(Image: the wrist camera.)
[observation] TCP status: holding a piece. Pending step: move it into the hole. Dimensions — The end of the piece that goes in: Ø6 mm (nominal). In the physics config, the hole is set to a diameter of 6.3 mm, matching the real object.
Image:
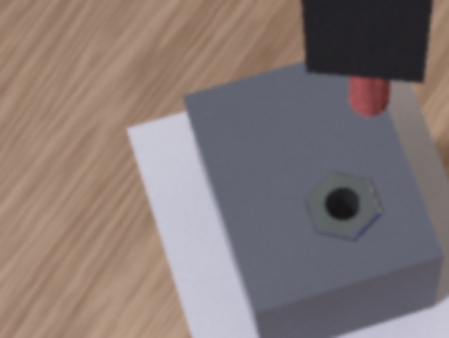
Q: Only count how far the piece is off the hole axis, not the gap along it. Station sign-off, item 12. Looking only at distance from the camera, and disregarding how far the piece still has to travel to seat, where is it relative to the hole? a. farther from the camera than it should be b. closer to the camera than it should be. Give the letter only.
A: a

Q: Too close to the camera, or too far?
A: Too far.

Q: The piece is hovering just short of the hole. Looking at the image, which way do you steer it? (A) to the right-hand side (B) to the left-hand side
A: B

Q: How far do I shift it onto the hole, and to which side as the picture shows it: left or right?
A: 4.0 mm to the left

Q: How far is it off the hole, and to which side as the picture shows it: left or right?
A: 4.0 mm to the right
